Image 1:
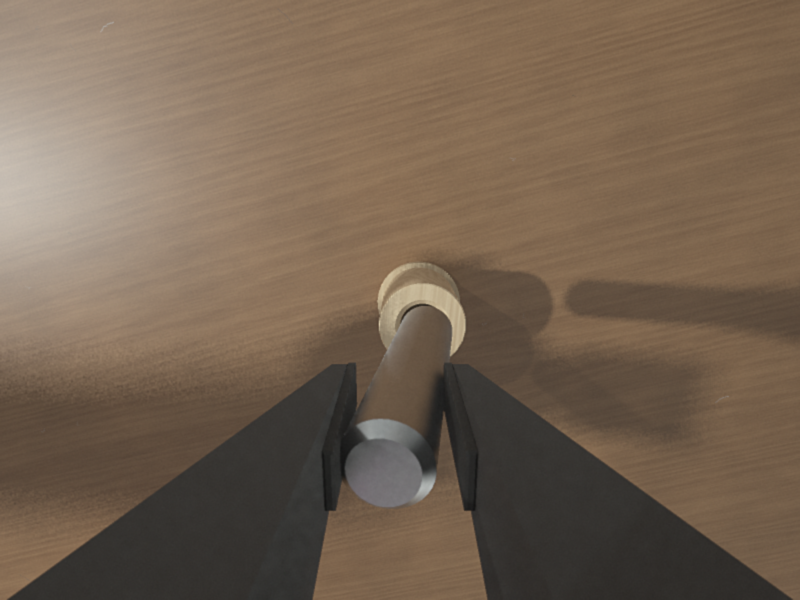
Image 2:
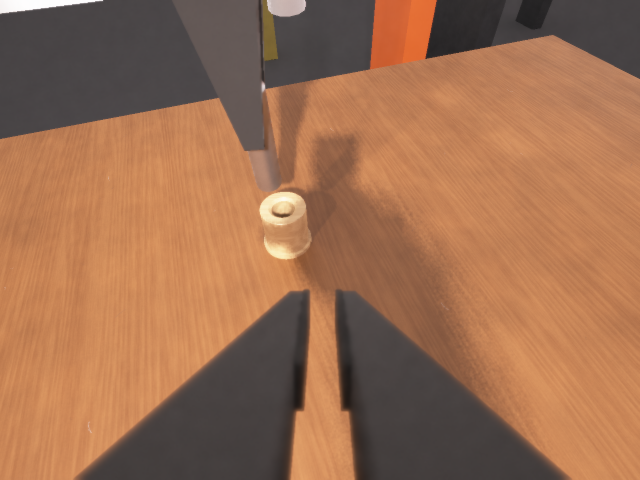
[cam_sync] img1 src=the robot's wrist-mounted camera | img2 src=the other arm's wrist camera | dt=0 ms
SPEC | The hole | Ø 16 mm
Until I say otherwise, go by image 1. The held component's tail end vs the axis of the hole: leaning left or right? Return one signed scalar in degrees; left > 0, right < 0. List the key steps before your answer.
Tip at (427, 328)
50 mm back along its center line: (403, 407)
If it were straight, that would be at (442, 409)
The difference has a component of 38.7 px left
At about 5.15 px/mm, that's 38.7 / 5.15 = 7.5 mm
Its tail end leans asin(7.5 / 50) = 9° that way, so its tip points right
So: 9
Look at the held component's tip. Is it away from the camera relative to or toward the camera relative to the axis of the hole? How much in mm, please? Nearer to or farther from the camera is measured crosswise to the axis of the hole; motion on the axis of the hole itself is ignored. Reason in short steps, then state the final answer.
Image 1: tip at (427, 328), hole at (422, 326)
Image 2: tip at (269, 184), hole at (282, 207)
Let g be the gap along the axis, d the offset away from image 1's camera, and s the offset to the right in image 1
s ≈ 1.3 mm
In image 1 it looks 1.0 mm out along the axis: 0.31 g + 0.95 d - 0.01 s = 1.0
In image 2 it looks 15.6 mm out along the axis: 0.71 g + 0.05 d + 0.7 s = 15.6
Solving: g = 21.1 mm, d = -5.8 mm
So: toward, 5.8 mm
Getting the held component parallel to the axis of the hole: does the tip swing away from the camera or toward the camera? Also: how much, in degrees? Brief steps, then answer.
Tip at (427, 328)
50 mm back along its center line: (403, 407)
If it were straight, that would be at (442, 409)
The difference has a component of 7.3 px toward the camera
At about 4.67 px/mm, that's 7.3 / 4.67 = 1.6 mm
Its tail end leans asin(1.6 / 50) = 2° that way, so its tip points away from the camera
So: toward, 2°
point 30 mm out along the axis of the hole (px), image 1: (427, 358)
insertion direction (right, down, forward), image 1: [0.00, -0.25, 0.97]
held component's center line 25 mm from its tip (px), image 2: (263, 155)
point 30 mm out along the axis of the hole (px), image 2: (277, 172)
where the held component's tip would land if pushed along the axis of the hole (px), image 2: (273, 207)
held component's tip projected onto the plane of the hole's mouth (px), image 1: (423, 310)
